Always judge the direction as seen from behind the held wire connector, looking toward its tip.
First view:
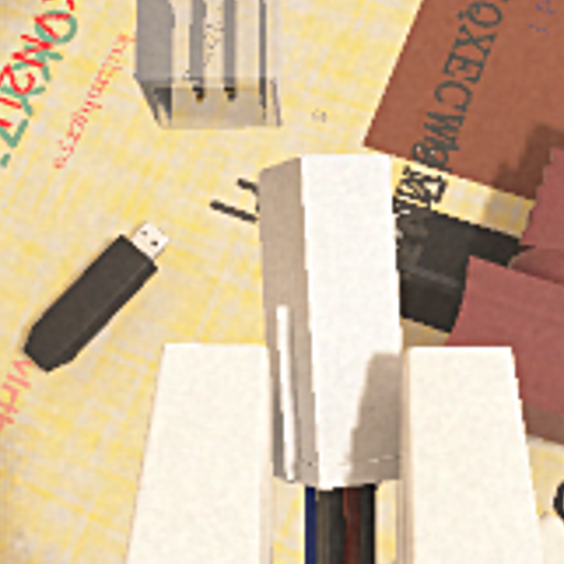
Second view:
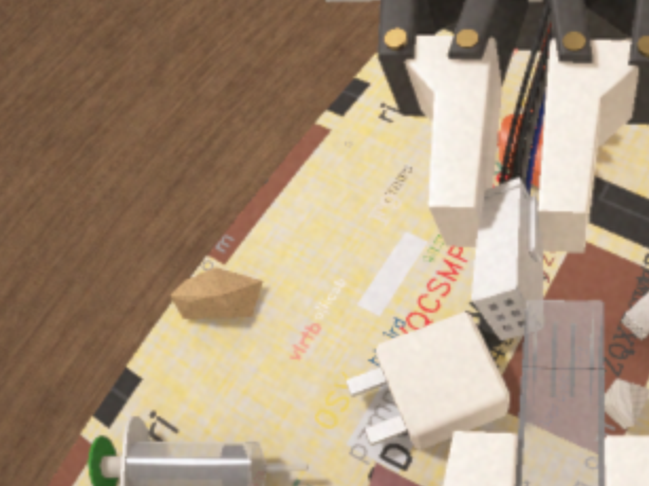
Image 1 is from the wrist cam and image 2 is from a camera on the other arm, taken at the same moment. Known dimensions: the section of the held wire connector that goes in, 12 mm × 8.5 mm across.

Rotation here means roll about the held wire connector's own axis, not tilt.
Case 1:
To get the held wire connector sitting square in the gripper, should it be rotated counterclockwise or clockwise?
counterclockwise
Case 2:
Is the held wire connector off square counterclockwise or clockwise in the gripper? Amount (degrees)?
23 deg clockwise
